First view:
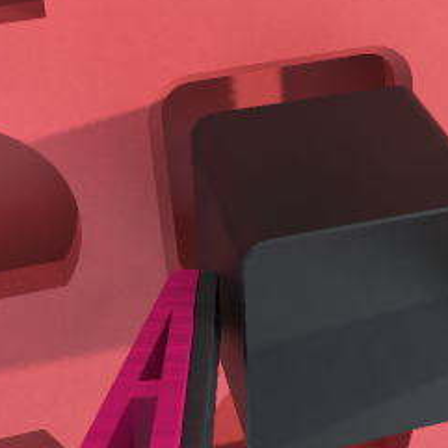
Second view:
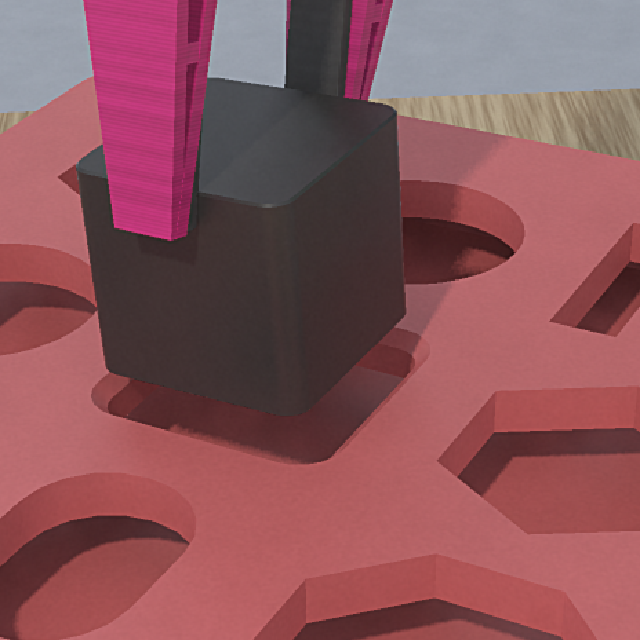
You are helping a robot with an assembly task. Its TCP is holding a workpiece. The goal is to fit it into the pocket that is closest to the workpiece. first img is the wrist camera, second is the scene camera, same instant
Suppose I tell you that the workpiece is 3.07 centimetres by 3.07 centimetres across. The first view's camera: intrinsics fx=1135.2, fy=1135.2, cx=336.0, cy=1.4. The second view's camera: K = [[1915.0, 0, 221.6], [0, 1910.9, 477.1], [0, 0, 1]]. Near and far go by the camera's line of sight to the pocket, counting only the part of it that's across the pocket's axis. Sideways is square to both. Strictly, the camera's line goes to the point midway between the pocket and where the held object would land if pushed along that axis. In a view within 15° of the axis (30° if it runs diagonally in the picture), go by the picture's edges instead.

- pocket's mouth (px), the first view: (289, 180)
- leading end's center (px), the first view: (307, 198)
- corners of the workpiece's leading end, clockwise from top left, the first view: (188, 115), (417, 81), (411, 271), (200, 312)
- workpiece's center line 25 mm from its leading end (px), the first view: (366, 313)
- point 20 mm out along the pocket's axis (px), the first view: (328, 258)
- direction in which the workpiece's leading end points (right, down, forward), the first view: [-0.30, -0.38, 0.88]
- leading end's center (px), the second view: (257, 339)
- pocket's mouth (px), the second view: (262, 370)
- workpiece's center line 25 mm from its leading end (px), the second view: (240, 166)
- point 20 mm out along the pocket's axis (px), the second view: (258, 237)
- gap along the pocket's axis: 5 mm
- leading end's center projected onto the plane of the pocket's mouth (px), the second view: (258, 374)
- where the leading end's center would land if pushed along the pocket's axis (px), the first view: (297, 179)
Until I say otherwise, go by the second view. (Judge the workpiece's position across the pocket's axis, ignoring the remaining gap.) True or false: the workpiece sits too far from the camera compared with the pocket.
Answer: False
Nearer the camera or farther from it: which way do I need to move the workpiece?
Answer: Farther from it.
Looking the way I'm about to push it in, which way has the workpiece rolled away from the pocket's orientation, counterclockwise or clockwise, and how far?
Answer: Clockwise, 2°.
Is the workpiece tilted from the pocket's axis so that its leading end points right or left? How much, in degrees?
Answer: right, 3 deg
